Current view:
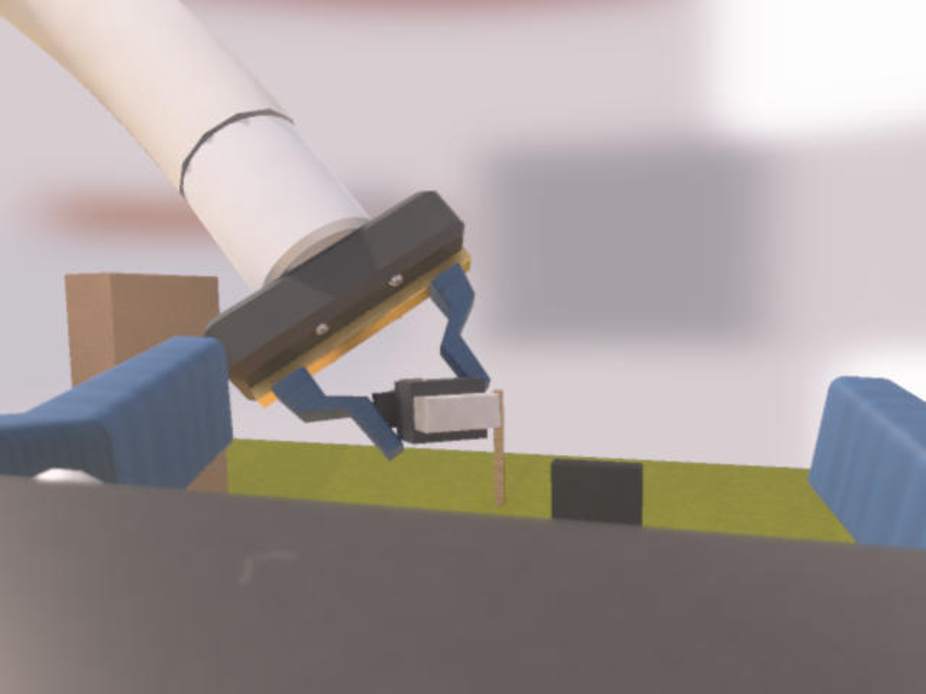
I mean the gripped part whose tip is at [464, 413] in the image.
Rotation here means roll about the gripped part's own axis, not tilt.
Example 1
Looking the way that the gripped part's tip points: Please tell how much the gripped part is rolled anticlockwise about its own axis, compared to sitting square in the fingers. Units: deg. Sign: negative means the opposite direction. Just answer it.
+32
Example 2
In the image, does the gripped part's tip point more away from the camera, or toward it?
toward
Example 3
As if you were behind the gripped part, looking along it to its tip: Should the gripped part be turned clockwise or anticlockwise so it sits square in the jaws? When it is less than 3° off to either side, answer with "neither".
clockwise
